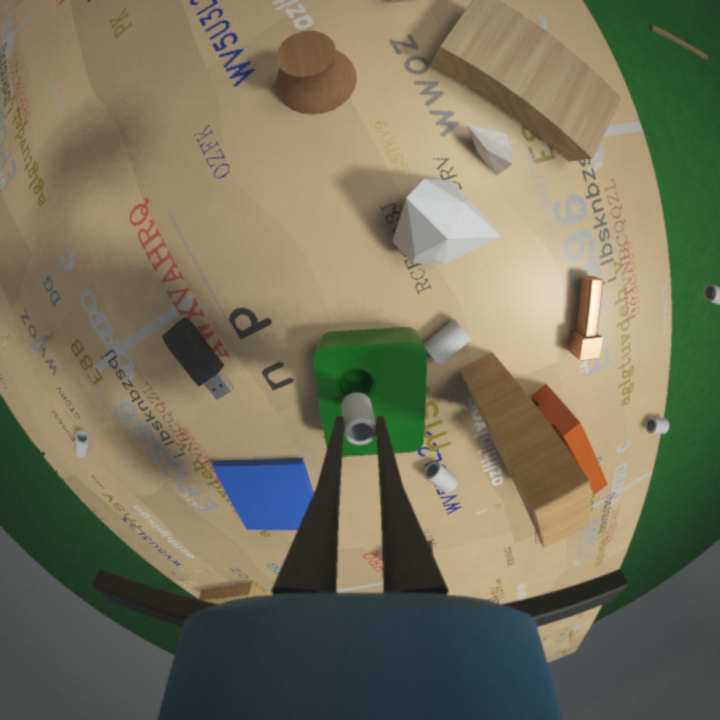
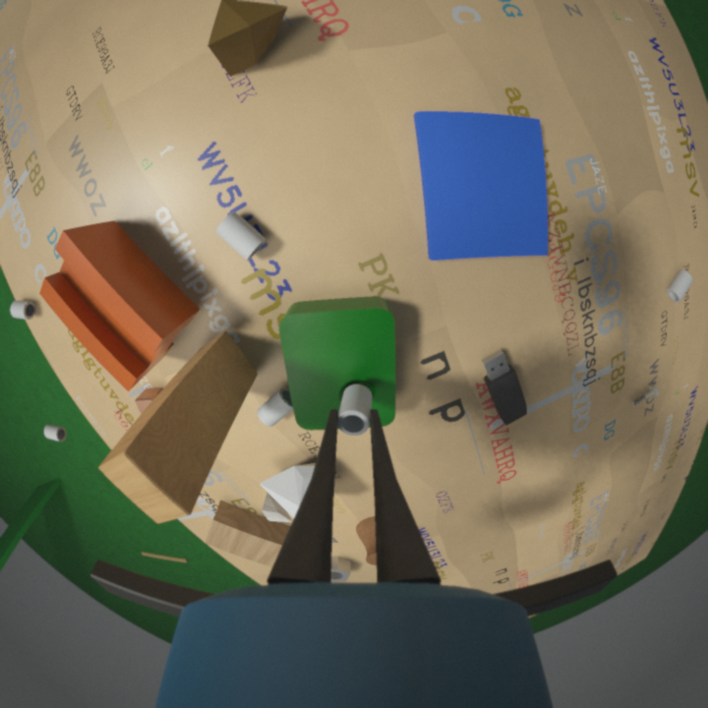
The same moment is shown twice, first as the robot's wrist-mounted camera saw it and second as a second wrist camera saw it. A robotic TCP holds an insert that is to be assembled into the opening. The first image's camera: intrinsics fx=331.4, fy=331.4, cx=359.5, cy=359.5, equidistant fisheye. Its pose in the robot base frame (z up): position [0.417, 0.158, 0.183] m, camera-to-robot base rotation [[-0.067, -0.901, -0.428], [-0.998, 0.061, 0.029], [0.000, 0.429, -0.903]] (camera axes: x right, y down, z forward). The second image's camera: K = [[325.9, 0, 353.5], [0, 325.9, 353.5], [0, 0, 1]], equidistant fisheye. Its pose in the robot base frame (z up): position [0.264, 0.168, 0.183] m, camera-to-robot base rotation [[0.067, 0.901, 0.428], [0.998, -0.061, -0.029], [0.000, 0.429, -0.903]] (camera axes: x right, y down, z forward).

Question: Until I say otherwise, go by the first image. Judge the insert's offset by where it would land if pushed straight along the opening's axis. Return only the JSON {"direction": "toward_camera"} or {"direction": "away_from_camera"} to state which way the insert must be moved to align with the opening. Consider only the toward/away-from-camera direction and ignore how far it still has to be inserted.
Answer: {"direction": "toward_camera"}
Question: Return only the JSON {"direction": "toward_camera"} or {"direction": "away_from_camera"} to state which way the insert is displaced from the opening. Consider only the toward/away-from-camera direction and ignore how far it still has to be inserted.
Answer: {"direction": "away_from_camera"}
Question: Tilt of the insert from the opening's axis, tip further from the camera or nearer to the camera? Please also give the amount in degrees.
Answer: 1 deg further
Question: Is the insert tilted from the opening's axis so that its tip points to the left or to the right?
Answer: Left
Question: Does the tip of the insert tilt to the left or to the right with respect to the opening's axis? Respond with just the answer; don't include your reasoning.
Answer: Left
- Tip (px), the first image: (356, 405)
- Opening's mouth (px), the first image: (355, 385)
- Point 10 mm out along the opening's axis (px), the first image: (355, 397)
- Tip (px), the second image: (357, 396)
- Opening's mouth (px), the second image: (358, 395)
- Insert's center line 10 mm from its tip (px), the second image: (355, 410)
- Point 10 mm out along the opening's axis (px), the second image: (358, 408)
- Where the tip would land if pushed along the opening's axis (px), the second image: (357, 386)
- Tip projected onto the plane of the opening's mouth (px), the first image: (356, 395)
